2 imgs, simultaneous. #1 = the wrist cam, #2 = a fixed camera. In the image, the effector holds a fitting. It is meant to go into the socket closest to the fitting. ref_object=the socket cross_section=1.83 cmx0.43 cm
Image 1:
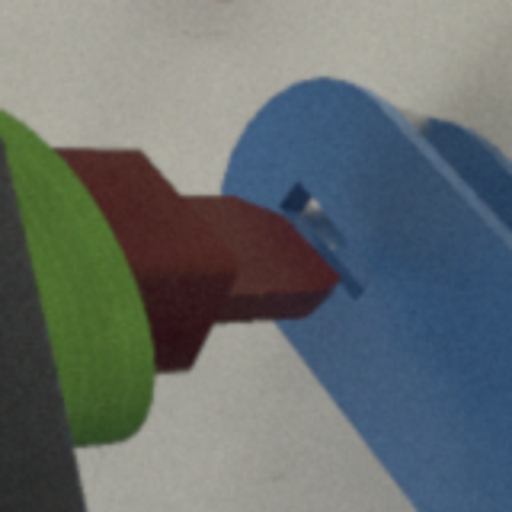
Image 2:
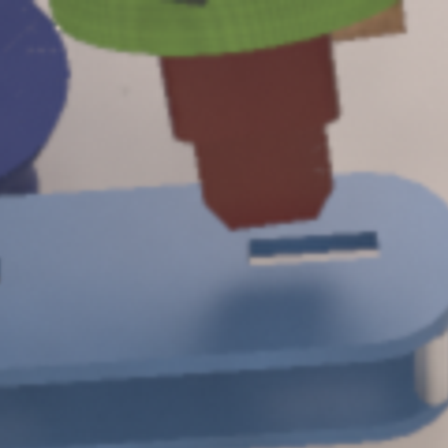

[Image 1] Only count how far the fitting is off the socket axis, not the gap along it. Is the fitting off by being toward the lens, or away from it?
Toward the lens, 4.7 mm.

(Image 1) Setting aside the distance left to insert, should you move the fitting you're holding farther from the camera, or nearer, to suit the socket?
Farther

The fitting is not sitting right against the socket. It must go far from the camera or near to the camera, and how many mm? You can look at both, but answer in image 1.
Far from the camera, by 4.7 mm.

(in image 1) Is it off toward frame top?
No

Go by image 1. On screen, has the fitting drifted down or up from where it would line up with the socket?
Down

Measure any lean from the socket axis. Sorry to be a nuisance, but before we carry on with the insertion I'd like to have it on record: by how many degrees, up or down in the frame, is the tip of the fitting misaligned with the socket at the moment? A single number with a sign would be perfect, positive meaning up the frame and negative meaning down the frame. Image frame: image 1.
+12°

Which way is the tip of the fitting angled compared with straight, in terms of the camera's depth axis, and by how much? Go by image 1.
Toward the camera, 4°
